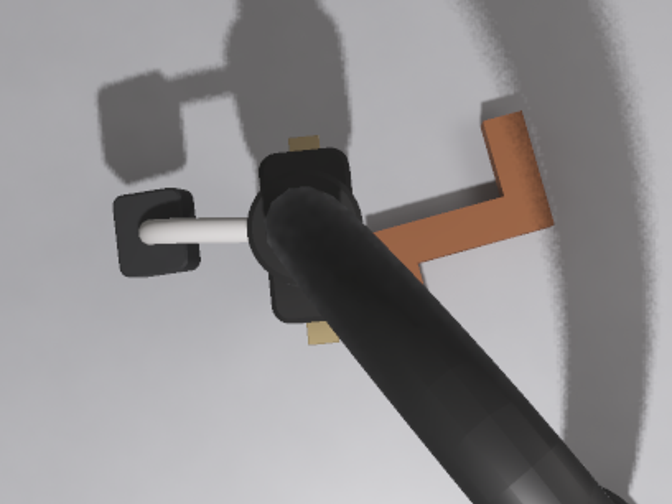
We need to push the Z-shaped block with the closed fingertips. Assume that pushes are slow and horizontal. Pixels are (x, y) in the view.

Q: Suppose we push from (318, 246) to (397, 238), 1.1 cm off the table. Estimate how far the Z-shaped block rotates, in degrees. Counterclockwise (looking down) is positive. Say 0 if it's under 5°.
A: 0
